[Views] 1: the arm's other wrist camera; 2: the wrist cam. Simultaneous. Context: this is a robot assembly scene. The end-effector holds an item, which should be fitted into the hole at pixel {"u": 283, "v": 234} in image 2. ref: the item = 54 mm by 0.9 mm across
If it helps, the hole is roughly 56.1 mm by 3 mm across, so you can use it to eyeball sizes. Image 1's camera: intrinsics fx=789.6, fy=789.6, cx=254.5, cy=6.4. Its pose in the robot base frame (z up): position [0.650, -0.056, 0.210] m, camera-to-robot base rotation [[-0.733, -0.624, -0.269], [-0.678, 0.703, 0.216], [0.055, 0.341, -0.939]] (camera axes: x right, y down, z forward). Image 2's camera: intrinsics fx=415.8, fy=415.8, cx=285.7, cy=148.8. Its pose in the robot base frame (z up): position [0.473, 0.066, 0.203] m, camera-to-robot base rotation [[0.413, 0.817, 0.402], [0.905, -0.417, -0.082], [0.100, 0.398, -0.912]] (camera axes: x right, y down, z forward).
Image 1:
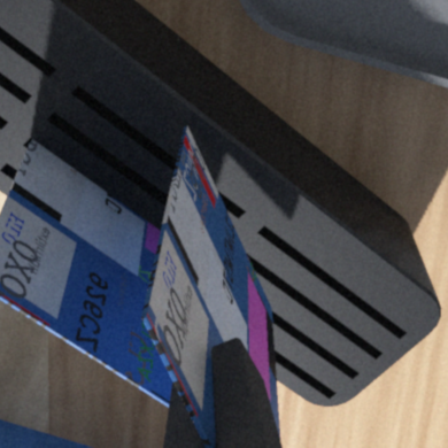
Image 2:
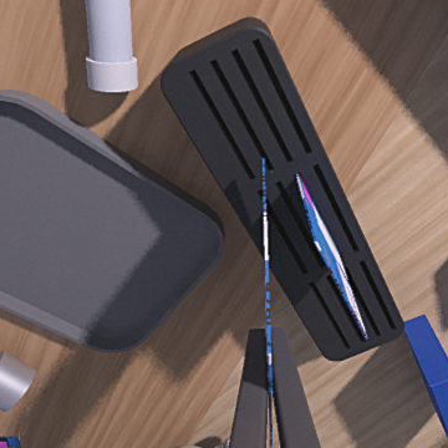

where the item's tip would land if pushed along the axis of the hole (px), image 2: (263, 199)
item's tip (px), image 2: (264, 206)
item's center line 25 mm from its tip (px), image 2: (265, 247)
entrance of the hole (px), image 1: (161, 154)
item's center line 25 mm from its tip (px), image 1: (227, 267)
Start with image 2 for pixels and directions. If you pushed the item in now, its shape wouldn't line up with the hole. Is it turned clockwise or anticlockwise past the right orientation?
It's turned clockwise past it.
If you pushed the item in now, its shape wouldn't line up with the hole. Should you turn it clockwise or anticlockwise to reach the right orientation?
Turn it anticlockwise.
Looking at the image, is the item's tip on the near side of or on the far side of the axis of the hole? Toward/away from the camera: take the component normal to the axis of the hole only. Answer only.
near side
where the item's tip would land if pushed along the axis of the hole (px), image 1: (228, 203)
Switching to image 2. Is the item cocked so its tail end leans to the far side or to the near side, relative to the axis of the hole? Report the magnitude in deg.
10° to the far side
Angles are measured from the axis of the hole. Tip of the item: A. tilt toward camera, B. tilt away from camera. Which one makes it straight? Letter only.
B
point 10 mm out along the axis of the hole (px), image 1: (159, 175)
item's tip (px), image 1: (228, 219)
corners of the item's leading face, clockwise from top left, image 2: (262, 161), (264, 161), (266, 245), (264, 245)
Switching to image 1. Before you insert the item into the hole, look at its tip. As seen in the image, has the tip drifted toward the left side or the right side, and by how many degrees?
The right side, 3 degrees
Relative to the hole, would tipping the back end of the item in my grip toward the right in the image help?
Yes
